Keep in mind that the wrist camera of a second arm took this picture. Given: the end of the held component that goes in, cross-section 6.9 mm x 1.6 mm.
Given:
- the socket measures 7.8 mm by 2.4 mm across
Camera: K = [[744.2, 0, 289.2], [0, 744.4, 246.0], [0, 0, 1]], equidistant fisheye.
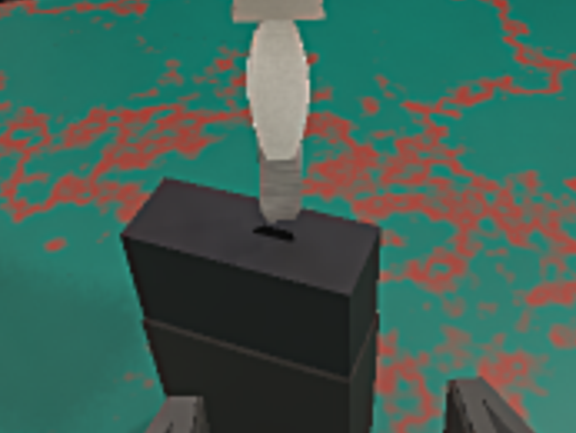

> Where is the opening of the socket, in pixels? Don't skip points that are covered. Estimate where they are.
(274, 233)

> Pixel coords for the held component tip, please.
(281, 219)

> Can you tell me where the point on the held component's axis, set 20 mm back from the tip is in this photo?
(278, 106)

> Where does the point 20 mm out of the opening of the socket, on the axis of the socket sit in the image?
(266, 140)

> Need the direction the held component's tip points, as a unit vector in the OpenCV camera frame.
[0.02, 0.89, 0.46]

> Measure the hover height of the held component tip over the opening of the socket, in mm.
3

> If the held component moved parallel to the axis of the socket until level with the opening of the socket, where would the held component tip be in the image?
(282, 232)

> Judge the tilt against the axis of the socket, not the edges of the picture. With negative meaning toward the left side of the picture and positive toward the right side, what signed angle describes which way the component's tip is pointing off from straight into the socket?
-2.9°

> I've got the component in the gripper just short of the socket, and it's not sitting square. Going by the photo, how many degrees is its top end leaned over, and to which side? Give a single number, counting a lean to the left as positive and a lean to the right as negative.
-2.9°

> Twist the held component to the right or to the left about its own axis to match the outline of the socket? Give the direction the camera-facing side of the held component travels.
Left

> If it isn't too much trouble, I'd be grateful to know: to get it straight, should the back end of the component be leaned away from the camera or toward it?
Toward
